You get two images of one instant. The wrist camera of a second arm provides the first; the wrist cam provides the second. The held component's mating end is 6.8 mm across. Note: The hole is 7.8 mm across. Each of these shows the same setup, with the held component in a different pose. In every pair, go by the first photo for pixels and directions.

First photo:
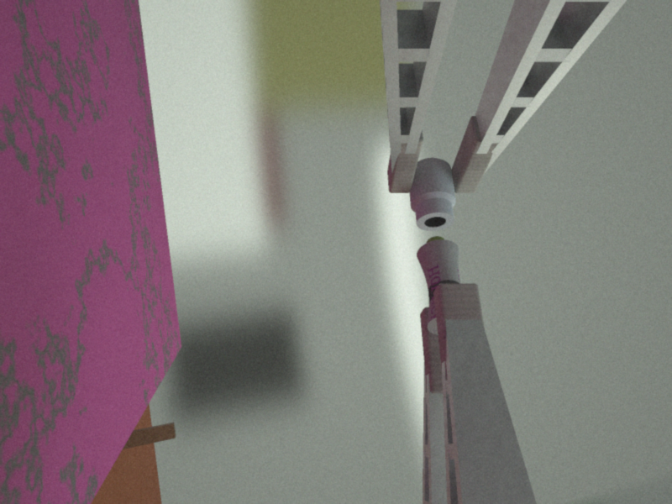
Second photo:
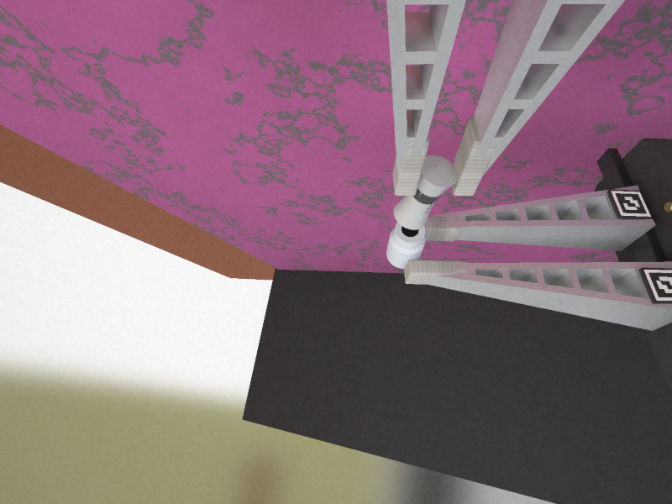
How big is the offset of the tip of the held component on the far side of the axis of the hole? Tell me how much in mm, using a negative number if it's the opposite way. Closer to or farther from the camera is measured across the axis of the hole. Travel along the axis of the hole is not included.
+2.7
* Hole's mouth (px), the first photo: [435, 222]
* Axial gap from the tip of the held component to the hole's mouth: 6.6 mm

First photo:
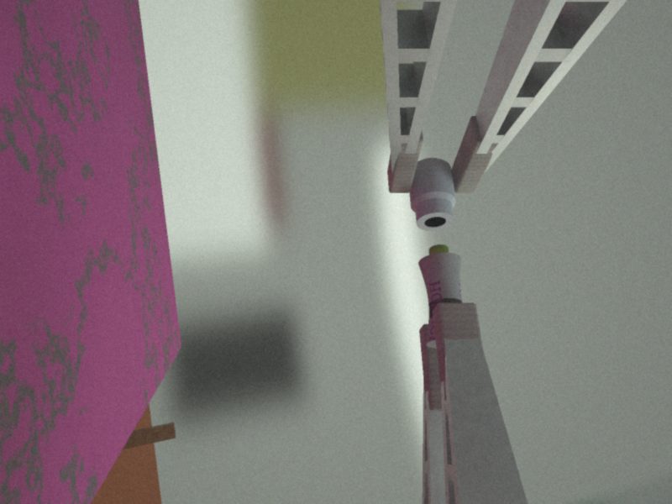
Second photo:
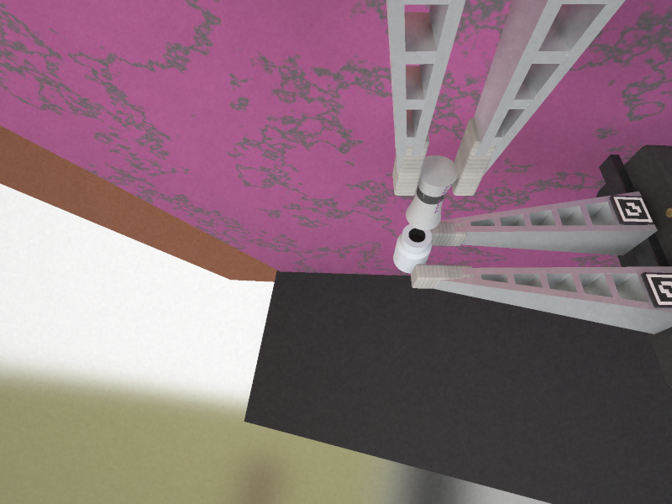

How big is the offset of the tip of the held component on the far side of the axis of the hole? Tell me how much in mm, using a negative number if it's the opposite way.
0.0
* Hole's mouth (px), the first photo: [435, 222]
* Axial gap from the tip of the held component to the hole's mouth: 10.7 mm

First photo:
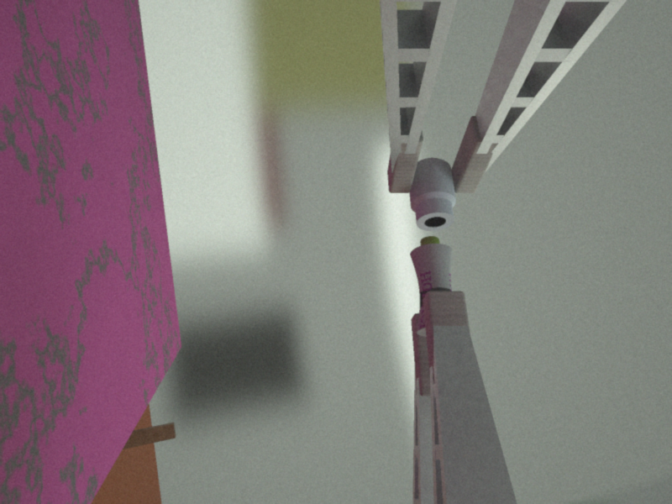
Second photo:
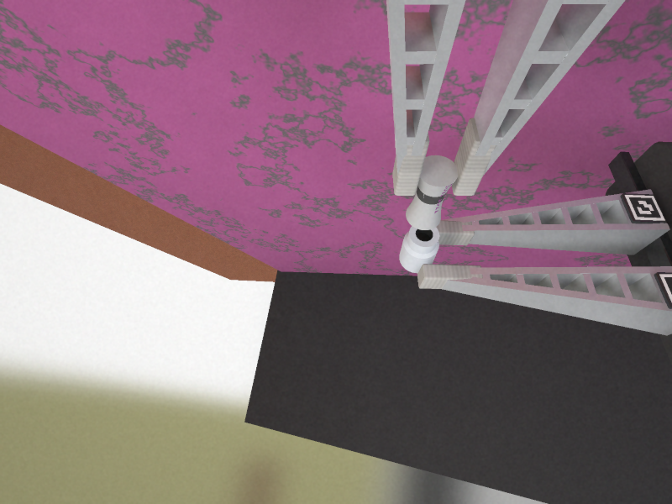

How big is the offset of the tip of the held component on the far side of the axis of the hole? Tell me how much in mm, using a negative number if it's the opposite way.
+1.6
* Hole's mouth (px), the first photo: [435, 222]
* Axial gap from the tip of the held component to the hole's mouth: 6.2 mm

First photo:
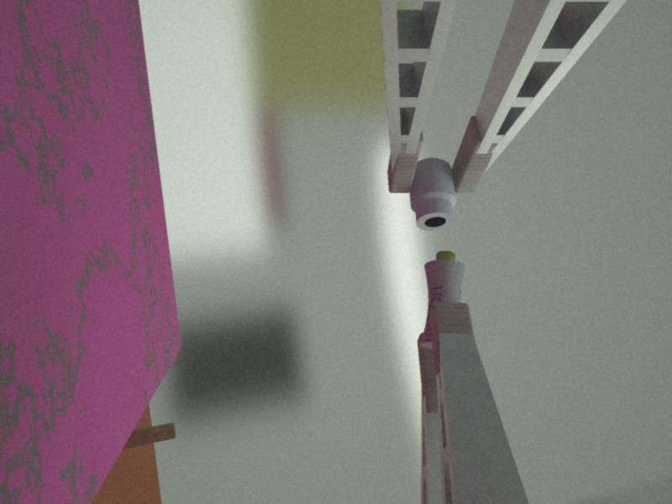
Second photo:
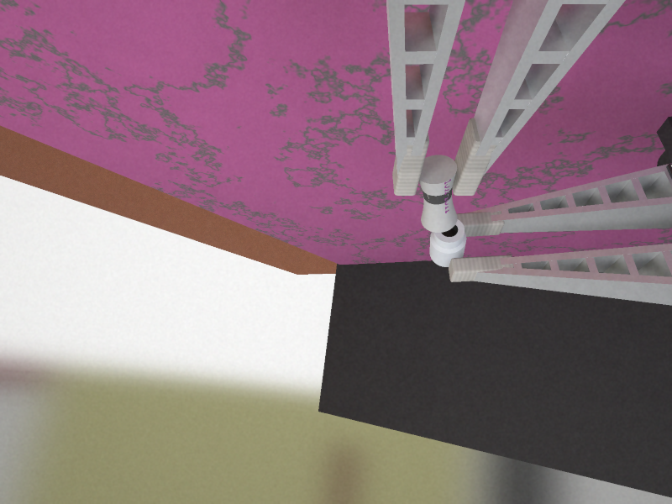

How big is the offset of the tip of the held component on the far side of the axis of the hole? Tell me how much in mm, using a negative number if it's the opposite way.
+6.0
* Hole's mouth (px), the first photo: [435, 222]
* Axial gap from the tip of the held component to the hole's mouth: 10.4 mm

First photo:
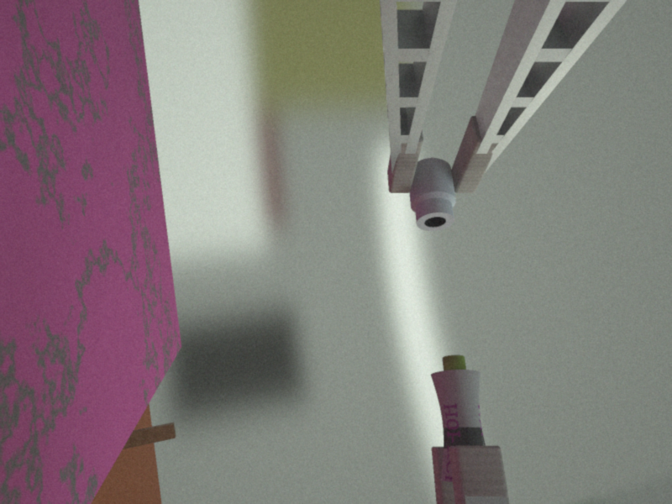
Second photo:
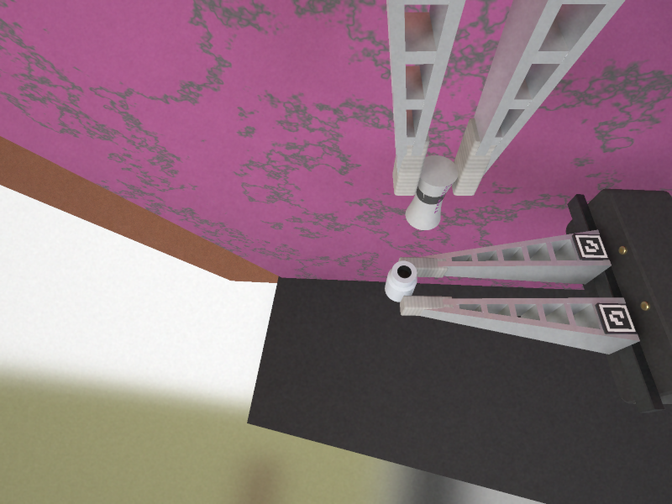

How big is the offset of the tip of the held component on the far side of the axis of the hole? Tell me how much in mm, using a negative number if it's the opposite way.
-0.1
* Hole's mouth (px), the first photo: [435, 222]
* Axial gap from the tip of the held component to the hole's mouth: 48.4 mm
